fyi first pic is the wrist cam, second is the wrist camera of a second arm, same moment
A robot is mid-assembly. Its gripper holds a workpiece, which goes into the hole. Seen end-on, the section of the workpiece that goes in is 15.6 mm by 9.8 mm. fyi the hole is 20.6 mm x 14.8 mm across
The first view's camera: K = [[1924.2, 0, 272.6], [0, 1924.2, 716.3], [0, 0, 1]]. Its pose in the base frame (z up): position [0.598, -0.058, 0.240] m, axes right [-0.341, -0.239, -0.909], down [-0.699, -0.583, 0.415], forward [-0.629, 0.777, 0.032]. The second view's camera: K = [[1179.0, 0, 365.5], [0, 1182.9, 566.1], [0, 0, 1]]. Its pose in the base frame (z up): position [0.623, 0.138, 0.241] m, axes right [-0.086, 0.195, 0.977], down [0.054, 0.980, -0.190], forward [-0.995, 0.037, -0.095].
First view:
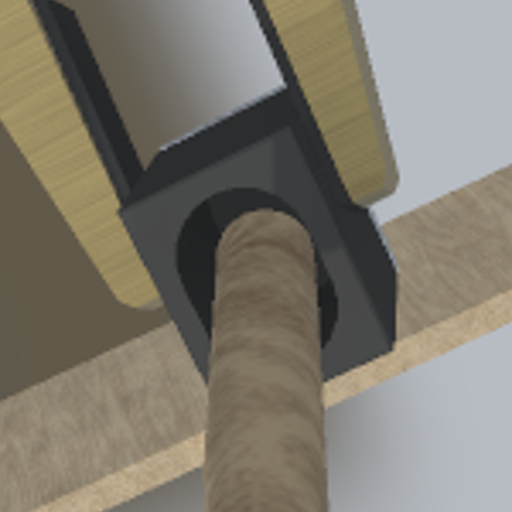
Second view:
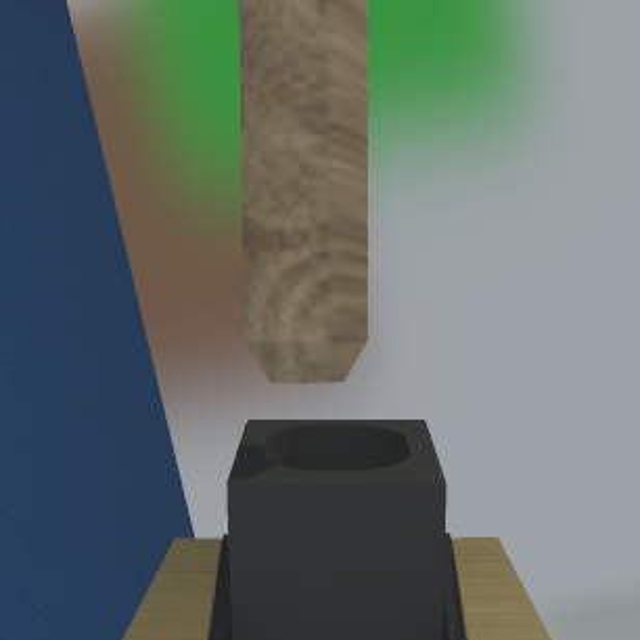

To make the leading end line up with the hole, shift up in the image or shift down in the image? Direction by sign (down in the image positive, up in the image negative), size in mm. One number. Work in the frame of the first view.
3.0

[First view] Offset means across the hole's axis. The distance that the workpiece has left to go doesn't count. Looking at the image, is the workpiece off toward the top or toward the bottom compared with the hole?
It's off toward the top of the image.

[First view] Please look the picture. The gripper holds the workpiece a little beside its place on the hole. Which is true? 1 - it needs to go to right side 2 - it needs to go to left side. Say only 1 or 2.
2

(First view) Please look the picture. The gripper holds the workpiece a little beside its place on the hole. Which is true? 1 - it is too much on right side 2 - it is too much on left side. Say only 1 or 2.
1

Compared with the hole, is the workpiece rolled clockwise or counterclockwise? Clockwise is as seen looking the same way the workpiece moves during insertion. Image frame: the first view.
Clockwise

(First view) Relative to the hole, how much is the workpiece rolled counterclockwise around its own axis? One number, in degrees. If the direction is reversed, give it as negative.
-22

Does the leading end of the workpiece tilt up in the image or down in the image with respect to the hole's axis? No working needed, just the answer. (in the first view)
Up

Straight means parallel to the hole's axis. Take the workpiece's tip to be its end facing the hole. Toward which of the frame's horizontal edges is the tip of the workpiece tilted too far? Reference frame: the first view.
Toward the top edge
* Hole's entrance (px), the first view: (256,282)
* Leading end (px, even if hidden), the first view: (268,270)
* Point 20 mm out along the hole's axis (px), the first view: (241,331)
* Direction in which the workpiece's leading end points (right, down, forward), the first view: [0.00, -0.56, 0.83]
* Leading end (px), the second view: (307,382)
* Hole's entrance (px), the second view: (336,445)
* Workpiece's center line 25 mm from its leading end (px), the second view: (305,116)
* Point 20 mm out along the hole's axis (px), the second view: (335,244)
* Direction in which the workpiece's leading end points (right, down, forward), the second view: [0.00, 0.98, 0.18]
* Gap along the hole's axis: 6.9 mm
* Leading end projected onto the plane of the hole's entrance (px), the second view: (308,450)
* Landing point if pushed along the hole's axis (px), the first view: (272,255)

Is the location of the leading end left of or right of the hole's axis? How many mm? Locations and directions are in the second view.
Left, 2.9 mm

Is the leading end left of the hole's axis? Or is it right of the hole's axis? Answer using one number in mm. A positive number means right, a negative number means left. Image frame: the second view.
-2.9
